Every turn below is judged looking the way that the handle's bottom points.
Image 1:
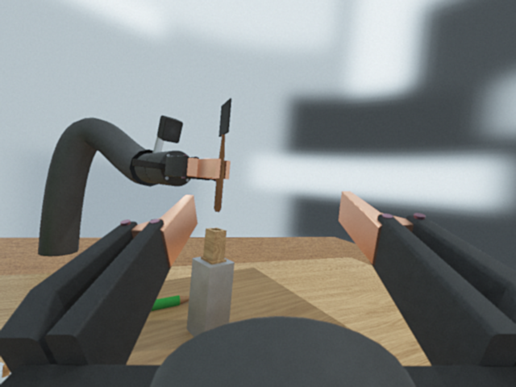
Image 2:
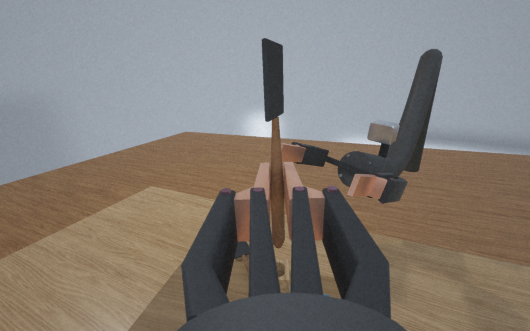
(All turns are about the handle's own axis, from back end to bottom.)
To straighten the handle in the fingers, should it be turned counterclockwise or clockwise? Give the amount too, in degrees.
Counterclockwise, 18°
